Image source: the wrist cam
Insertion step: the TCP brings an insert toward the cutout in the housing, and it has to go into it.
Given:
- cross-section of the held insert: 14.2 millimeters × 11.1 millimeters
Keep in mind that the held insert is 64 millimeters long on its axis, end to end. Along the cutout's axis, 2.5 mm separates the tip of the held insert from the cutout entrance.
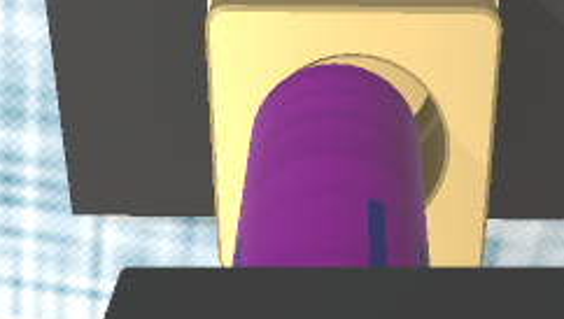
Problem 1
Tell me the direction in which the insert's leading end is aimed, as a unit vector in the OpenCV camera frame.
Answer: [0.00, -0.63, 0.78]
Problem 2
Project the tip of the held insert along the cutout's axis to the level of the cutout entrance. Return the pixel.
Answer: (335, 134)
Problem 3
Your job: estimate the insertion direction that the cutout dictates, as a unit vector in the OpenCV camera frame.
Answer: [0.00, -0.60, 0.80]
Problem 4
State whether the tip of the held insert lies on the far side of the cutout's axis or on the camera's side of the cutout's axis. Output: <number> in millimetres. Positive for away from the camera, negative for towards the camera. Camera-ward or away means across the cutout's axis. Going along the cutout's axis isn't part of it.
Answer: -2
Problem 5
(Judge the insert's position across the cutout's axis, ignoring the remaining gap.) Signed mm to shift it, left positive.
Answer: -1 mm
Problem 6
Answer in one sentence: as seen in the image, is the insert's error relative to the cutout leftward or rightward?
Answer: Its error is leftward.
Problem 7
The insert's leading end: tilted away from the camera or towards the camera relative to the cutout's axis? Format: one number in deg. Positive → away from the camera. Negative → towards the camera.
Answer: -3
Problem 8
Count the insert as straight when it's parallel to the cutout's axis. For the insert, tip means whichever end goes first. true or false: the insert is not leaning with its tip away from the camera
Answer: true
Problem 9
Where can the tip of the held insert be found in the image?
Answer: (335, 145)
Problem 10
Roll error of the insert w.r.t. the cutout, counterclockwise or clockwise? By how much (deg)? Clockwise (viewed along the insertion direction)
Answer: 1° counterclockwise
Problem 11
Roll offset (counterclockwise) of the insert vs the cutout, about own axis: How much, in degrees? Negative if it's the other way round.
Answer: 1
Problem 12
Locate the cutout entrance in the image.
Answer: (352, 151)
